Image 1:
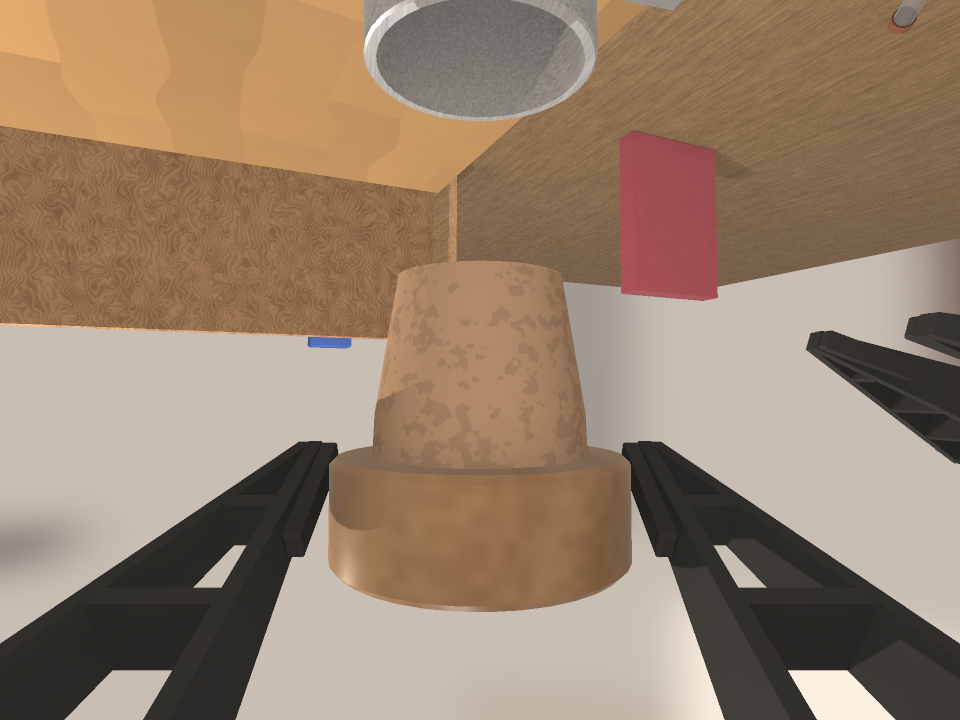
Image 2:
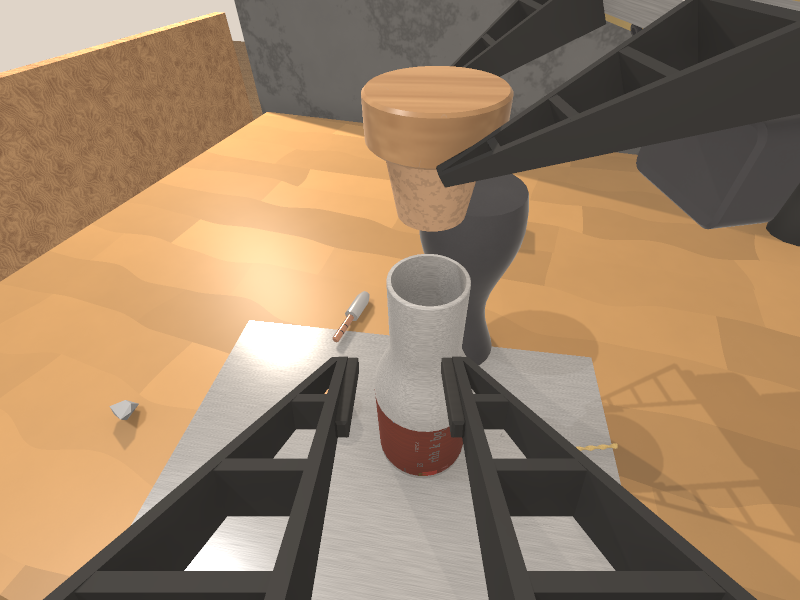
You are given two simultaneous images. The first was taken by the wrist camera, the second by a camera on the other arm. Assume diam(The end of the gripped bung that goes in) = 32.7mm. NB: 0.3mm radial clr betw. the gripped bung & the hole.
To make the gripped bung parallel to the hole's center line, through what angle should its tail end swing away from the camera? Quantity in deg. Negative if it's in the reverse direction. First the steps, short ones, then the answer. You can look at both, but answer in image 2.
If it were straight, the gripped bung would be seen about 58° from end-on
It's seen about 58° from end-on
Its tail end leans 58 - 58 = 0°
Answer: 0

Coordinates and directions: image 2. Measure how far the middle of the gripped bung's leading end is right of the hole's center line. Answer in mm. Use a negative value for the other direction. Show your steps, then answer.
Leading end at (431, 211), hole at (428, 279)
Gap along the axis ≈ 34.4 mm
Pushed straight in, it lands at (428, 279)
Its miss has a component of 0.4 px left
Scale that way ≈ 2.27 px/mm
Offset = 0.4 / 2.27 = 0.2 mm
Answer: -0.2
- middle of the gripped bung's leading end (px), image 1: (480, 278)
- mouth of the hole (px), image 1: (480, 68)
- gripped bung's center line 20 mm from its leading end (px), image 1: (480, 404)
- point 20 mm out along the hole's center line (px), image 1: (480, 189)
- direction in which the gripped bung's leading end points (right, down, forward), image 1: [0.00, -1.00, 0.05]
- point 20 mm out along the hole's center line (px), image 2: (430, 242)
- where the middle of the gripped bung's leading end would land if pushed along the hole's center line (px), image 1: (480, 68)
